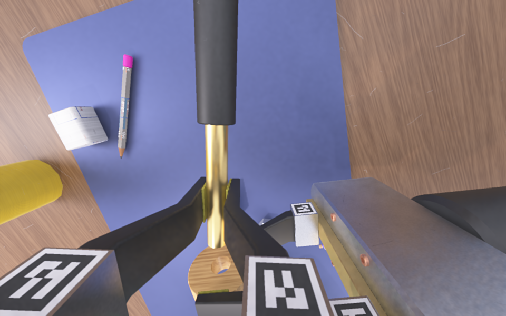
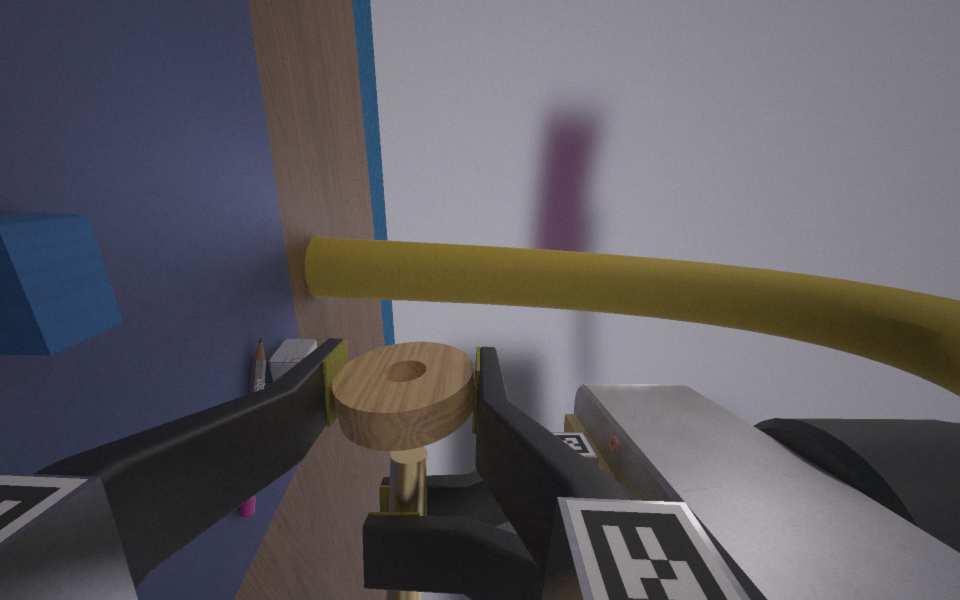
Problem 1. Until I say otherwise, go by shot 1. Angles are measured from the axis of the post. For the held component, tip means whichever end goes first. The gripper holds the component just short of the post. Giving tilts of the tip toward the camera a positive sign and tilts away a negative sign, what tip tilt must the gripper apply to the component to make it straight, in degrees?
-3.3°
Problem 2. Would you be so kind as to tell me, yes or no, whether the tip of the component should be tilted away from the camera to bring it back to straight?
Yes
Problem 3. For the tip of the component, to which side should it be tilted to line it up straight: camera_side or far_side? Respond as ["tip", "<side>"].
["tip", "far_side"]
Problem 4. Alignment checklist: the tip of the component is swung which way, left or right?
left
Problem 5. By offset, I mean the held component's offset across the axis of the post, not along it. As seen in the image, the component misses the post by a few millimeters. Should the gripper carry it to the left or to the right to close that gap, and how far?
To the left, 2 mm
